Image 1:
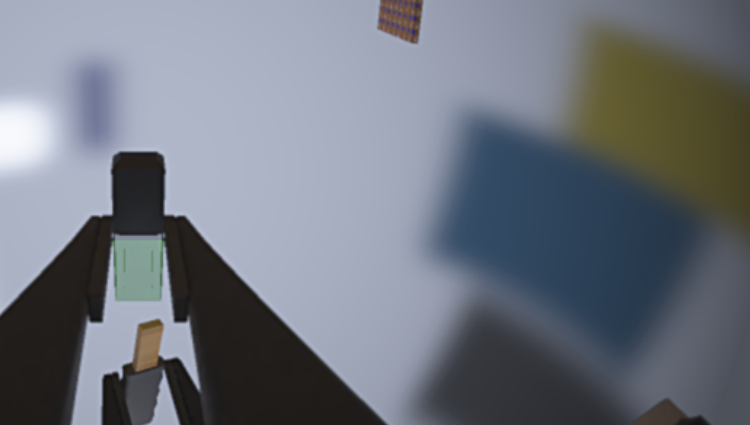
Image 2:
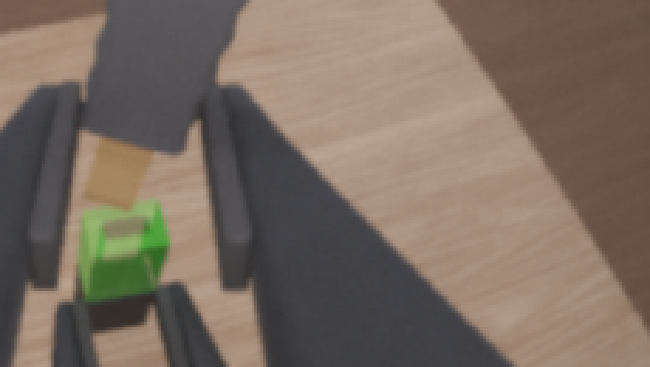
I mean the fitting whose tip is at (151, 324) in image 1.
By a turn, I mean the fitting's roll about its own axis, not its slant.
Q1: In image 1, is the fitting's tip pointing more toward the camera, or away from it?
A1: Toward
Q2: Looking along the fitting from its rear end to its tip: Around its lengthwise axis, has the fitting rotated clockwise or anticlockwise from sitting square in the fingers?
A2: Clockwise
